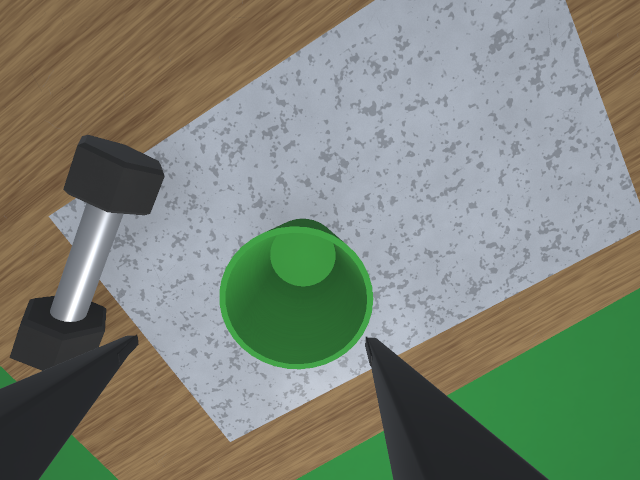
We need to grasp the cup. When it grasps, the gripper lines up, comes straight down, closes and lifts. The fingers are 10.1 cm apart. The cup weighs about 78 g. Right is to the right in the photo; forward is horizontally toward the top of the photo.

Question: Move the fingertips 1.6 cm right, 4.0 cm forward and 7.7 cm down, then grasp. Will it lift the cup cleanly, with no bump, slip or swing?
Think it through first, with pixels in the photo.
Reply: Open fingertips: (217, 219) and (376, 221)
Their height above the table: 6.1 cm
Way in: clear.
The fingers overlap it by 3.5 cm from their tips.
They meet a corner or a slope.
That's too steep for friction to hold.
Answer: No.

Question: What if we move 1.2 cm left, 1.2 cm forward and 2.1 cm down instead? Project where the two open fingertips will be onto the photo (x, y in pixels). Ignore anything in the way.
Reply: (131, 295) and (335, 297)

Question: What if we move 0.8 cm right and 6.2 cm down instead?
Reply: (201, 287) and (364, 288)

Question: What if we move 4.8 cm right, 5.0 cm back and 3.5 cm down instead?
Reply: (263, 383) and (436, 384)

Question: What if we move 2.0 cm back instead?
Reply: (143, 378) and (363, 380)

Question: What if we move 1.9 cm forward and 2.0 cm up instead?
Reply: (104, 320) and (374, 322)

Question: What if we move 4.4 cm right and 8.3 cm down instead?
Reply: (264, 275) and (412, 276)

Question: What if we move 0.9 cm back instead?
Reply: (140, 356) and (364, 358)

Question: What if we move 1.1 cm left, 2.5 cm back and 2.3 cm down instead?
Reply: (145, 358) and (337, 360)
